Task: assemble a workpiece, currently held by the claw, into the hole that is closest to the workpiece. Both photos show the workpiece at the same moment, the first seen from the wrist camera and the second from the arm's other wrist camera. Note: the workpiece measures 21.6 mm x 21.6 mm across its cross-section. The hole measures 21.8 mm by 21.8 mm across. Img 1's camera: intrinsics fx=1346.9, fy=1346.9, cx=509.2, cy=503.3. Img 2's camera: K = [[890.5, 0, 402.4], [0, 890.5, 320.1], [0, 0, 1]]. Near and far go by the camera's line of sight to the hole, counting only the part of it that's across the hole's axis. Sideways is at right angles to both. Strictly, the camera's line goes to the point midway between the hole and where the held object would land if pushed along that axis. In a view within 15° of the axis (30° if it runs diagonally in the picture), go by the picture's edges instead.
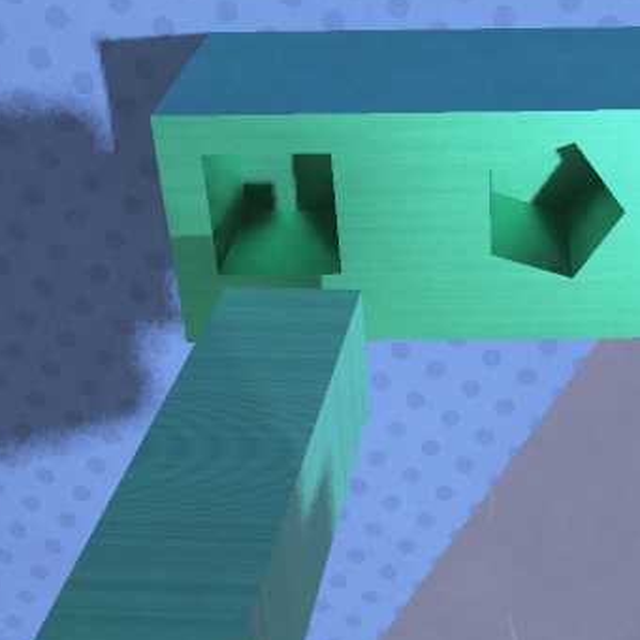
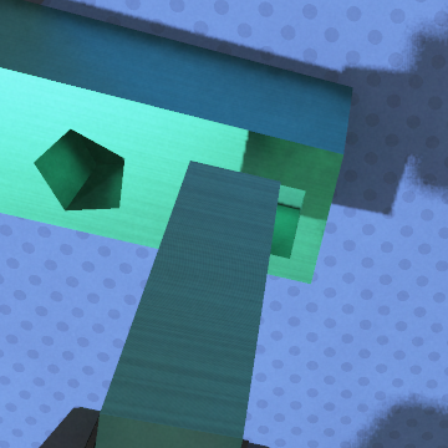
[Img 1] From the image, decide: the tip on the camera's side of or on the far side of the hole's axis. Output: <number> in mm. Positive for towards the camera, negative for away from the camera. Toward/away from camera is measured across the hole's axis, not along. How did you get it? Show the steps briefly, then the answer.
Img 1: tip at (299,349), hole at (273,216)
Img 2: tip at (228,210), hole at (258,216)
Let g be the gap along the axis, d the offset away from img 1's camera, and s the offset to the right in img 1
s ≈ 11.0 mm
In img 1 it looks 18.1 mm out along the axis: 0.4 g + 0.92 d - 0.05 s = 18.1
In img 2 it looks 0.8 mm out along the axis: 0.47 g - 0.84 d - 0.28 s = 0.8
Solving: g = 25.0 mm, d = 9.4 mm
Final answer: -9.4
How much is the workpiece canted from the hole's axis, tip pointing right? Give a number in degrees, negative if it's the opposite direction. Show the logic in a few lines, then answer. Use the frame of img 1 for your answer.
Tip at (299,349)
50 mm back along its center line: (230,523)
If it were straight, that would be at (249,524)
The difference has a component of 18.4 px left
At about 7.77 px/mm, that's 18.4 / 7.77 = 2.4 mm
Its back end leans asin(2.4 / 50) = 3° that way, so its tip points right
Final answer: +3
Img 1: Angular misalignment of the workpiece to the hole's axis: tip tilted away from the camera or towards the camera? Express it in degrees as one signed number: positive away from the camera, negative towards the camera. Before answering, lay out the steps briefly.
Tip at (299,349)
50 mm back along its center line: (230,523)
If it were straight, that would be at (249,524)
The difference has a component of 6.1 px away from the camera
At about 6.21 px/mm, that's 6.1 / 6.21 = 1.0 mm
Its back end leans asin(1.0 / 50) = 1° that way, so its tip points towards the camera
Final answer: -1
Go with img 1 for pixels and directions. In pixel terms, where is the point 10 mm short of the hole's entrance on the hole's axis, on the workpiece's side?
(264,238)
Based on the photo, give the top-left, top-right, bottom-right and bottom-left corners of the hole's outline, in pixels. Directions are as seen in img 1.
(201,154), (331,153), (341,274), (218,275)
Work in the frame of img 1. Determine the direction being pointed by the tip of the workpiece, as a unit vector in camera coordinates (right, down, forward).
[0.05, -0.55, 0.83]
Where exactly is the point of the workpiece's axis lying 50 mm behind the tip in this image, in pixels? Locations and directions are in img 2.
(199,327)
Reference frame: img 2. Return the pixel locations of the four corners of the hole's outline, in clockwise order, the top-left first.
(225,171), (305,191), (290,258), (213,241)
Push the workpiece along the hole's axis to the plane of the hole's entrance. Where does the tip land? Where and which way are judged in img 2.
(243,168)
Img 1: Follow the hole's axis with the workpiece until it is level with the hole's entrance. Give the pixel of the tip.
(317,285)
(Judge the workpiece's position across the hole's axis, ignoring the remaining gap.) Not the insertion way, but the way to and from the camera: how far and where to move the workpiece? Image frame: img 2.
12.2 mm farther from the camera
